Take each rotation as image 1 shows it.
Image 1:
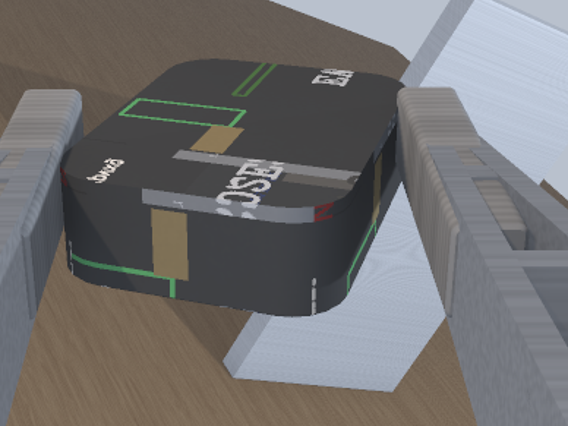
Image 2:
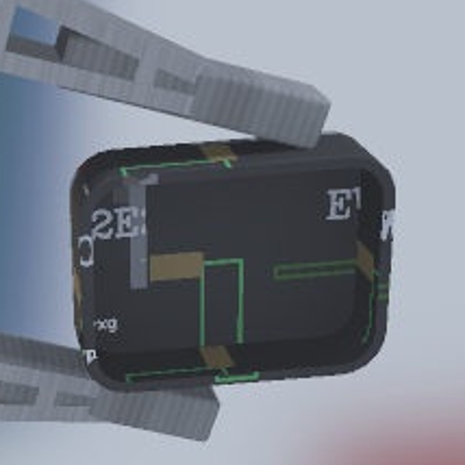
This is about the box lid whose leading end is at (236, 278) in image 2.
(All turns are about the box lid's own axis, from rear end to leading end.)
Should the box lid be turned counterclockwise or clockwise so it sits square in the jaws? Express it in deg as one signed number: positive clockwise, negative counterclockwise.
-19
